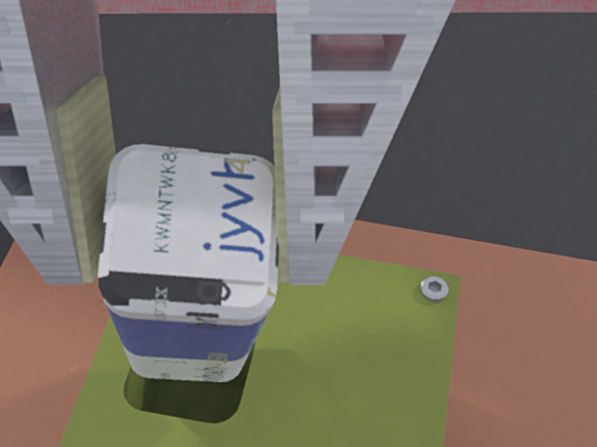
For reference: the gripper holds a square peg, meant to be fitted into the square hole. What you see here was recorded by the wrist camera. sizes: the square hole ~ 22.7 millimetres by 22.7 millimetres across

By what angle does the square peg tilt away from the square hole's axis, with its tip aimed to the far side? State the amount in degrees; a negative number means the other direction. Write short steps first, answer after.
Tip at (189, 326)
50 mm back along its center line: (192, 253)
If it were straight, that would be at (159, 129)
The difference has a component of 108.0 px to the near side
At about 5.72 px/mm, that's 108.0 / 5.72 = 18.9 mm
Its top leans asin(18.9 / 50) = 22° that way, so its tip points to the far side
Answer: +22
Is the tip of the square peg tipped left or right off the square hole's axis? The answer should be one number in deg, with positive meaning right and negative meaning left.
-2
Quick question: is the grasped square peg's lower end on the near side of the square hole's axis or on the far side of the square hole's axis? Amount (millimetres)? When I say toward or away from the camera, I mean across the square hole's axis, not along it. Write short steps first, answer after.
Tip at (189, 326), square hole at (190, 365)
Gap along the axis ≈ 13.6 mm
Pushed straight in, it lands at (194, 362)
Its miss has a component of 2.3 px to the far side
Scale that way ≈ 4.39 px/mm
Offset = 2.3 / 4.39 = 0.5 mm
Answer: 0.5 mm to the far side
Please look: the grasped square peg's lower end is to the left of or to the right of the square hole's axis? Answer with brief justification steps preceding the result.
Tip at (189, 326), square hole at (190, 365)
Gap along the axis ≈ 13.6 mm
Pushed straight in, it lands at (194, 362)
Its miss has a component of 4.3 px right
Scale that way ≈ 5.16 px/mm
Offset = 4.3 / 5.16 = 0.8 mm
Answer: Right
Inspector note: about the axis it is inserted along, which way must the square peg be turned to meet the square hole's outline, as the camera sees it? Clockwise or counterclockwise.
clockwise
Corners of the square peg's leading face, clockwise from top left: (144, 275), (240, 282), (234, 376), (135, 371)
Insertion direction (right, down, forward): [-0.07, 0.57, 0.82]
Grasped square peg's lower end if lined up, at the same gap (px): (185, 329)
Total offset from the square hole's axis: 1.0 mm
